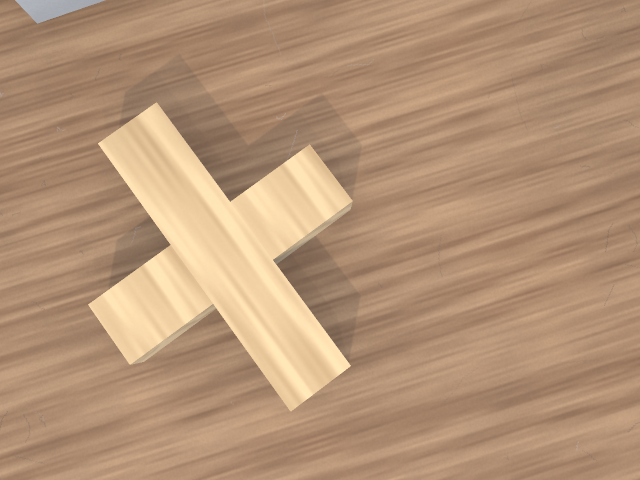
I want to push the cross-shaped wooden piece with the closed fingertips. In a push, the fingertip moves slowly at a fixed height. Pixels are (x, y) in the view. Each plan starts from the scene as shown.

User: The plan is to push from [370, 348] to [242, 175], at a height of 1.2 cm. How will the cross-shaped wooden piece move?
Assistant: It slides, and turns counterclockwise by about 35° (seen from above).

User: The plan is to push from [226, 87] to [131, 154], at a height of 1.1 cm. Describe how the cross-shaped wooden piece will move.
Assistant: It slides, and turns counterclockwise by about 15° (seen from above).

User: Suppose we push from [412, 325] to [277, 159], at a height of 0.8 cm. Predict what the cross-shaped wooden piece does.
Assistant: It slides, and turns counterclockwise by about 35° (seen from above).

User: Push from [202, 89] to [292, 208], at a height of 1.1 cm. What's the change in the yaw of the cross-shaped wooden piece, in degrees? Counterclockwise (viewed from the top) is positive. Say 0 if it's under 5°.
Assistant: -19

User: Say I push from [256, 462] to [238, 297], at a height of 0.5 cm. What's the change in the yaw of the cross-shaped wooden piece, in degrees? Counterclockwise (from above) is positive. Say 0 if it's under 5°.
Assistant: 8

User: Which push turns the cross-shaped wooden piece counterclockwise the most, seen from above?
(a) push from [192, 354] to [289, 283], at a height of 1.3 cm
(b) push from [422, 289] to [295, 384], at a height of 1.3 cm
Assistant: (a)
